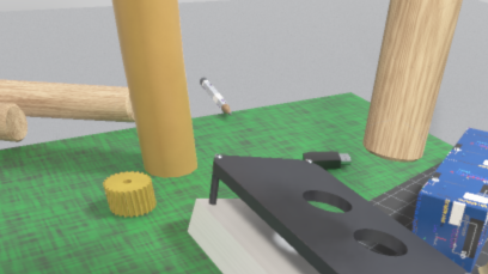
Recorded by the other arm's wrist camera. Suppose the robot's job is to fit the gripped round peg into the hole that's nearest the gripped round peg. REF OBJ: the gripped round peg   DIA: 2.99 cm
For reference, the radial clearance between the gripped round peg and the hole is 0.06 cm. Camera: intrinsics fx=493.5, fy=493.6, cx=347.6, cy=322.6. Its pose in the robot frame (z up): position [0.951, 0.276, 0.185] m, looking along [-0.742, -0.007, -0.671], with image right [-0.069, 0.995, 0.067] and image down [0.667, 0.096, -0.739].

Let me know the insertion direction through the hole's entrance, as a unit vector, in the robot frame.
[0.16, -0.19, -0.97]

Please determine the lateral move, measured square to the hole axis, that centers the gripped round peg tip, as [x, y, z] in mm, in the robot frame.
[1.0, 8.7, -1.5]

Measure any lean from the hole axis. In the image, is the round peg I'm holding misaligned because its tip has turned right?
Yes

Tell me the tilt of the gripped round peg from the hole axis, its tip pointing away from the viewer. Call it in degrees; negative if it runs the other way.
2

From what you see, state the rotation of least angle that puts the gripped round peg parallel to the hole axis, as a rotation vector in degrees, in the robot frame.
[-5, -1, -1]

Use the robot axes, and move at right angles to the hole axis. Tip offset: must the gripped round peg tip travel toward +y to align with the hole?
yes
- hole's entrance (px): [380, 242]
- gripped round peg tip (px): [391, 153]
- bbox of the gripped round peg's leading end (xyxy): [365, 144, 417, 162]
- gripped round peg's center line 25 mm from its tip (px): [403, 99]
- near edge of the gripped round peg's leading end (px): [389, 160]
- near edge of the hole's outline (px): [377, 253]
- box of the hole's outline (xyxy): [353, 228, 407, 256]
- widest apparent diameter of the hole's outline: 57 px
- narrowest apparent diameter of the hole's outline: 22 px
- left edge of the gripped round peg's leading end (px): [366, 147]
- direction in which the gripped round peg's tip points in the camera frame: [-0.18, 0.81, 0.56]
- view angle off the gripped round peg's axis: 76 degrees
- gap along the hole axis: 46 mm
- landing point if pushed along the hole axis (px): [365, 237]
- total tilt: 5 degrees
